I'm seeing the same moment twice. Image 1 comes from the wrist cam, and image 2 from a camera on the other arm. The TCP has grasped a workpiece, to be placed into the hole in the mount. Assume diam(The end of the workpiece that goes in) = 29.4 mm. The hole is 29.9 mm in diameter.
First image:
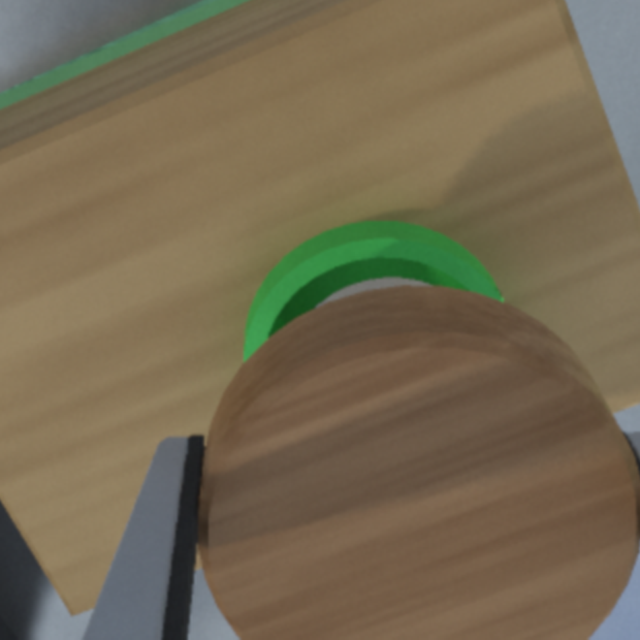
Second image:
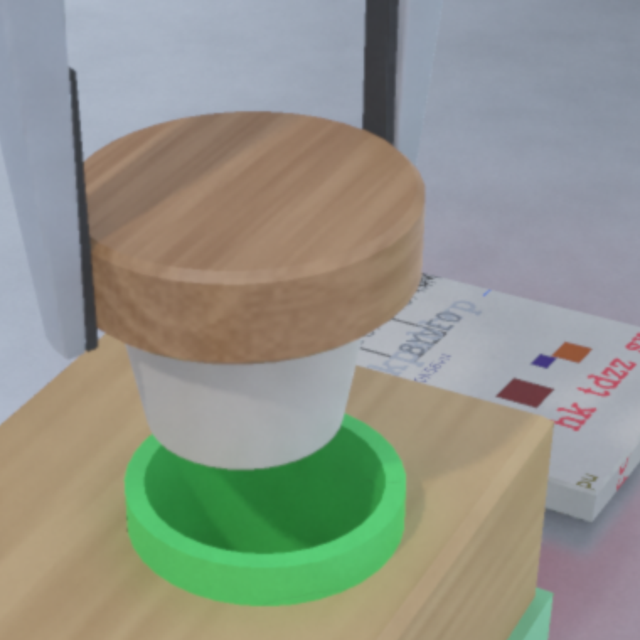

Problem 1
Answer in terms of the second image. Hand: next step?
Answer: Shift the workpiece 2.2 mm right and 3.1 mm toward the camera. Then guide it straight in.
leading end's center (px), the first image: [388, 371]
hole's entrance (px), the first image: [380, 366]
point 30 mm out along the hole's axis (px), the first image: [408, 513]
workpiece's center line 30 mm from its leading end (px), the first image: [420, 533]
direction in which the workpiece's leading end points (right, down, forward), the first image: [-0.01, -0.31, 0.95]
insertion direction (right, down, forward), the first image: [-0.01, -0.31, 0.95]
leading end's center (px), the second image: [244, 410]
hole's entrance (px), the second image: [263, 477]
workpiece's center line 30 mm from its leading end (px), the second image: [239, 191]
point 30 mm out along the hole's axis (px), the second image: [260, 266]
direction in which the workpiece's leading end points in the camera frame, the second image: [0.08, 0.82, 0.57]
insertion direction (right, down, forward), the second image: [0.08, 0.82, 0.57]
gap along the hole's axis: 8.0 mm
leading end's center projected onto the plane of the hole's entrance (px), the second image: [245, 463]
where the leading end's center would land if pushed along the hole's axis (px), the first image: [382, 339]
